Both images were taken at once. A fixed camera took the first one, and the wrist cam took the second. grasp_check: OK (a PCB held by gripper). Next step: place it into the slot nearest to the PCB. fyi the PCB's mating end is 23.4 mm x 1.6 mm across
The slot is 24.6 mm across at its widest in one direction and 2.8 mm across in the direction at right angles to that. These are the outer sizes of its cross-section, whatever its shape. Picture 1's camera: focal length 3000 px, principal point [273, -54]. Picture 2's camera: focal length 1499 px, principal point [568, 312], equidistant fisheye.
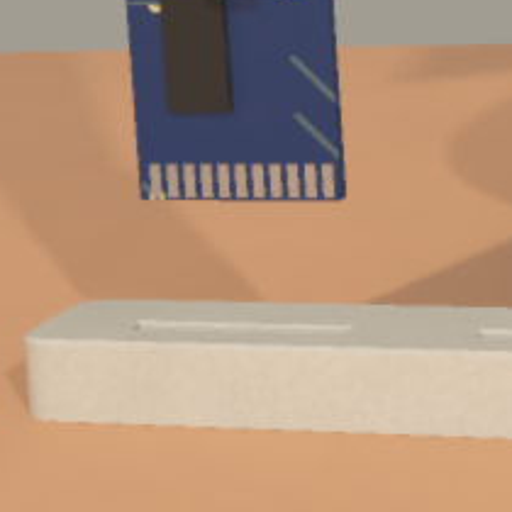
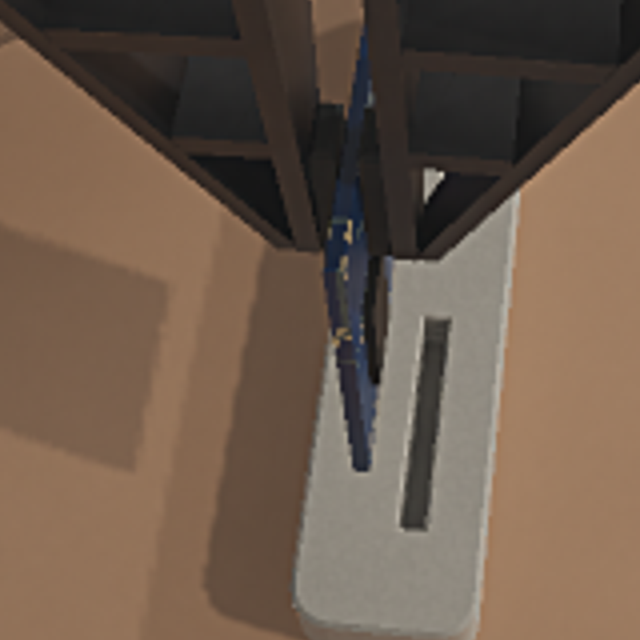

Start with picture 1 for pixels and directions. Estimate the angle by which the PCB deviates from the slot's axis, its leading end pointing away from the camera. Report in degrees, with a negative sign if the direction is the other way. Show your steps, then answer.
If it were straight, the PCB would be seen about 79° from end-on
It's seen about 79° from end-on
Its top leans 79 - 79 = 0°
=> 0
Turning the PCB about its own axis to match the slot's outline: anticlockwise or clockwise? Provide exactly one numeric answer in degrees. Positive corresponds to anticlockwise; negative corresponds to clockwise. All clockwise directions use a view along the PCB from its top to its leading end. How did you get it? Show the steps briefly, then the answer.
Across its leading end, its midline runs from [143, 198] to [344, 200]
Matched to the slot, that would run from [143, 198] to [343, 200]
So it's rolled about 1° anticlockwise
=> -1
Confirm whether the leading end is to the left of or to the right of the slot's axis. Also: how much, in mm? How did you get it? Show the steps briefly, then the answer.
Leading end at [242, 199], slot at [237, 327]
Gap along the axis ≈ 13.0 mm
Pushed straight in, it lands at [250, 316]
Its miss has a component of 13.7 px to the right
Scale that way ≈ 9.24 px/mm
Offset = 13.7 / 9.24 = 1.5 mm
=> right, 1.5 mm
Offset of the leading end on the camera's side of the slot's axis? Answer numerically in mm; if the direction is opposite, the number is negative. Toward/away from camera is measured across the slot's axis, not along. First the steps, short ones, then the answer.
Picture 1: leading end at [242, 199], slot at [237, 327]
Picture 2: leading end at [375, 362], slot at [424, 419]
Let g be the gap along the axis, d the offset away from picture 1's camera, and s the offset to the right in picture 1
s ≈ 1.5 mm
In picture 1 it looks 13.7 mm out along the axis: 0.97 g + 0.23 d = 13.7
In picture 2 it looks -4.5 mm across the axis (right is positive): -0.97 d - 0.24 s = -4.5
Solving: g = 13.1 mm, d = 4.3 mm
=> -4.3
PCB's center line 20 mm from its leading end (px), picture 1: [229, 17]
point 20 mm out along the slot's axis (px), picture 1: [224, 144]
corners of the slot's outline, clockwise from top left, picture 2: [424, 316], [449, 318], [425, 529], [398, 527]
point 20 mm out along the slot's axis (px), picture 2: [420, 330]
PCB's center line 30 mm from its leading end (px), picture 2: [358, 192]
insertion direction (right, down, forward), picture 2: [-0.07, 0.48, 0.87]
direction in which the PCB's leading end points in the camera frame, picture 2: [-0.07, 0.48, 0.87]
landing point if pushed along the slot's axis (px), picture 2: [381, 418]
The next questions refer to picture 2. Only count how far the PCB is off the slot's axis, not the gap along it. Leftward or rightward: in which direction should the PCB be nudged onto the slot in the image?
Rightward
